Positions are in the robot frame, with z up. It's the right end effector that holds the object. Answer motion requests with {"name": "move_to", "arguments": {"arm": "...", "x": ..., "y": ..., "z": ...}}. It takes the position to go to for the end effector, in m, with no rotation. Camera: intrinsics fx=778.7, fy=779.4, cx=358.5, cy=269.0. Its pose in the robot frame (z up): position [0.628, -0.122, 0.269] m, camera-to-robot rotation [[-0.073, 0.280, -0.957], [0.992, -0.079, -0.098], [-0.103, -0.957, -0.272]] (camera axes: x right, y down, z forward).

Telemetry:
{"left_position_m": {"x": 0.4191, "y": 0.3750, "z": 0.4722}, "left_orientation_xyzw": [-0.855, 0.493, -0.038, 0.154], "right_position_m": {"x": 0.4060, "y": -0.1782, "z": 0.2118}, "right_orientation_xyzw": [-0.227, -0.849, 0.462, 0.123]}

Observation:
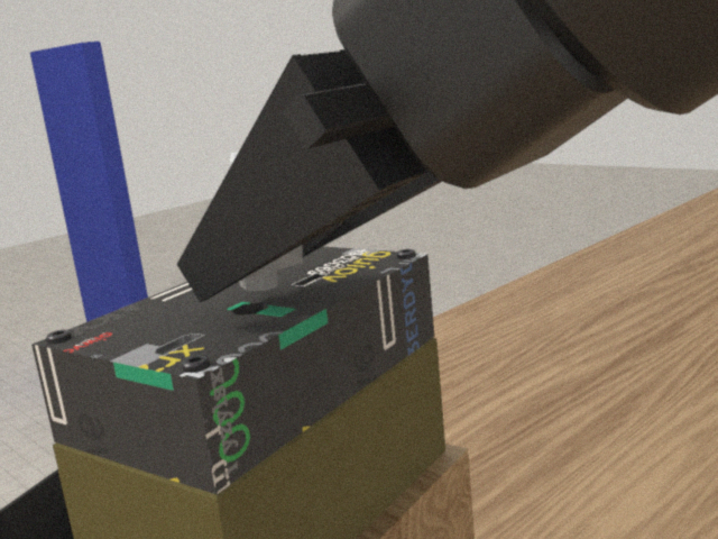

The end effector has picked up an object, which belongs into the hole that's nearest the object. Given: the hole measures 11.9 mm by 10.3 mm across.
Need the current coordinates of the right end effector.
{"x": 0.4060, "y": -0.1782, "z": 0.2118}

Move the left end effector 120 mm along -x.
{"name": "move_to", "arguments": {"arm": "left", "x": 0.2991, "y": 0.3750, "z": 0.4722}}
